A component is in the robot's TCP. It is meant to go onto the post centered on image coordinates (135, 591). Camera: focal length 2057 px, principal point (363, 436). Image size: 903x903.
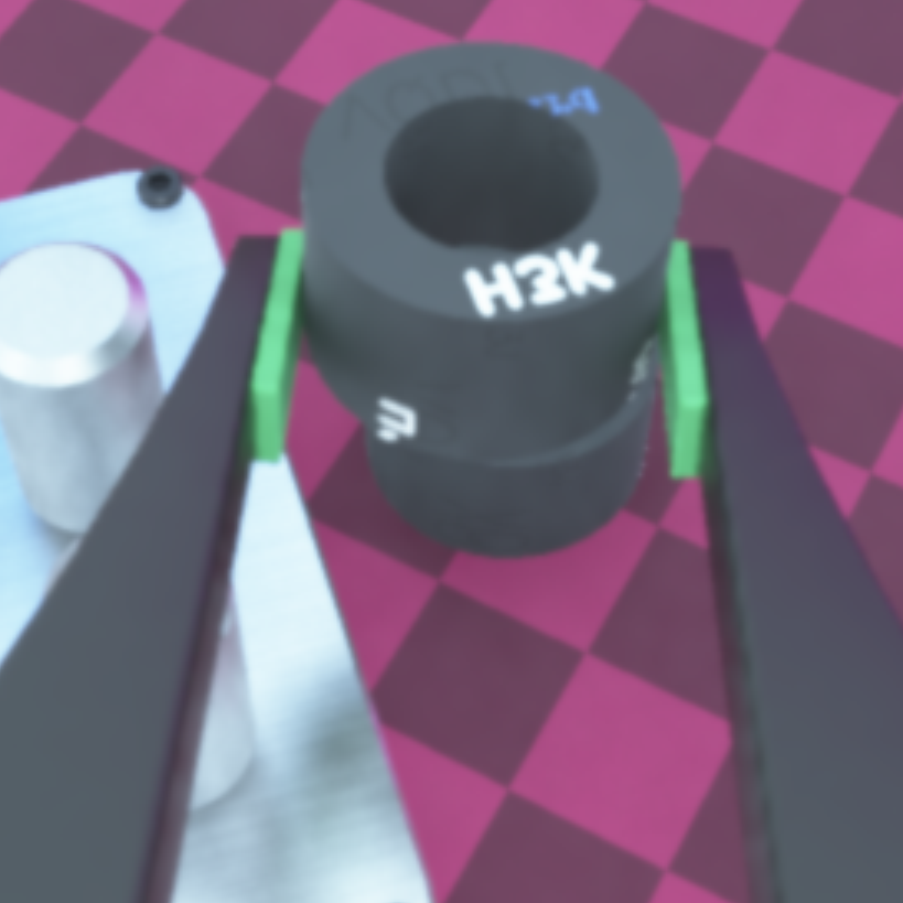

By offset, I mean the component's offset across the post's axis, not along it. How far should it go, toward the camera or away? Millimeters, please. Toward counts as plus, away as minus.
+21.8 mm
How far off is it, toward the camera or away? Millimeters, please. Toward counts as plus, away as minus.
-21.8 mm
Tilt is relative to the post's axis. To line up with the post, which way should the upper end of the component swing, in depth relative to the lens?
Toward the lens
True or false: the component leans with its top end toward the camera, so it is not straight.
False
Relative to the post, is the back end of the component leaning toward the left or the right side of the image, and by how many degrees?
Toward the right side, 2.0 degrees
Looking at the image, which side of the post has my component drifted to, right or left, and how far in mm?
Right, 36.3 mm
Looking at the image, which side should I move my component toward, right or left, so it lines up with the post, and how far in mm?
Left, 36.3 mm
